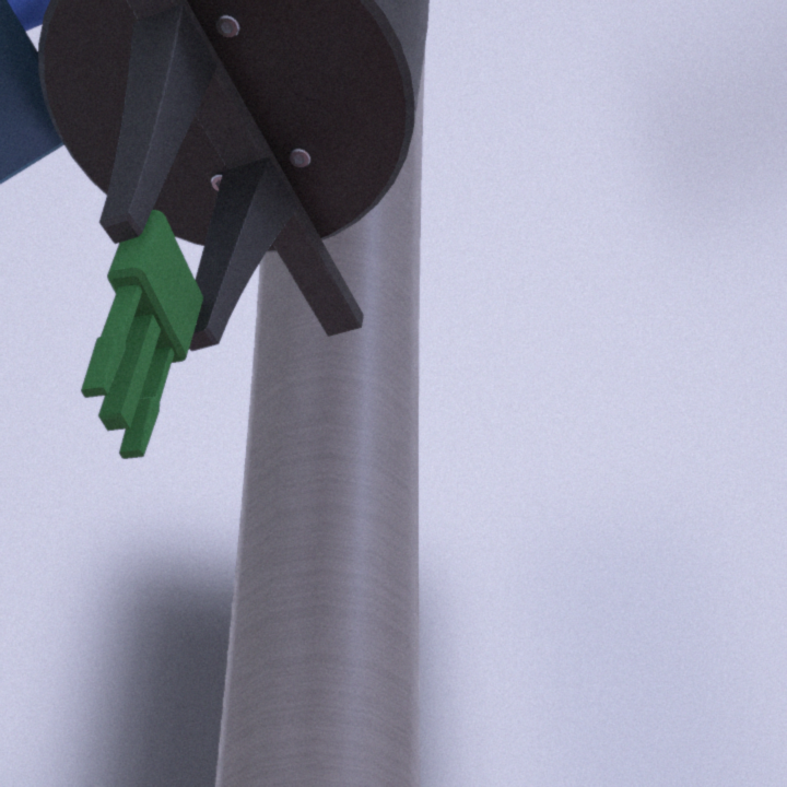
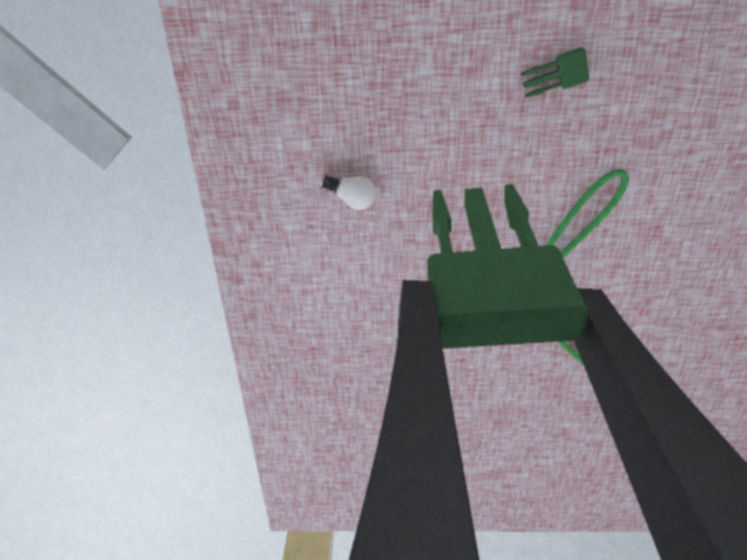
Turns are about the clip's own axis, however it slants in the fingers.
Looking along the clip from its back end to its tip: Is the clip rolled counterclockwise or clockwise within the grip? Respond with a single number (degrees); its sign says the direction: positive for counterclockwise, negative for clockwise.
9

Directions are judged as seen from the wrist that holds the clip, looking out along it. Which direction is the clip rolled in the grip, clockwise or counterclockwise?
Counterclockwise

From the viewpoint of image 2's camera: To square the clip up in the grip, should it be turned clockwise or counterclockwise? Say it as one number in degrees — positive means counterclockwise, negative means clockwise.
-9

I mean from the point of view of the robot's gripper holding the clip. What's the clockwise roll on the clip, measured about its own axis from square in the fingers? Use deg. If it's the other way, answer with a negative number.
-9
